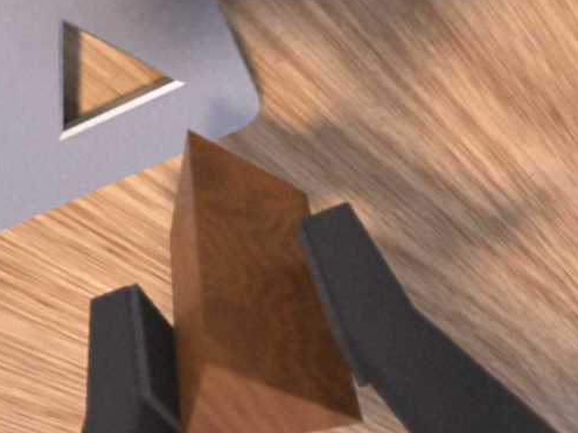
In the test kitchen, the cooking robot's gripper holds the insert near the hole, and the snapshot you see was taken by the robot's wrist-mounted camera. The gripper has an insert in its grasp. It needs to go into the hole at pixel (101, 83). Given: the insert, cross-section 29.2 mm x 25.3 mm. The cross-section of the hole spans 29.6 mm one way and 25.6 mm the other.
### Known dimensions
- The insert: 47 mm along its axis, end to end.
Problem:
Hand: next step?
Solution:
Tilt the insert's back end 5.7° right, pivoting on its leading end. Shift the insert 20.3 mm left and 6.5 mm towards the camera. Then guide it straight in.
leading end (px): x=220, y=188
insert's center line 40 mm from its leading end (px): x=244, y=375
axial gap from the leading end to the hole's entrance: 33.3 mm
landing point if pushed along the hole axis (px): x=193, y=89
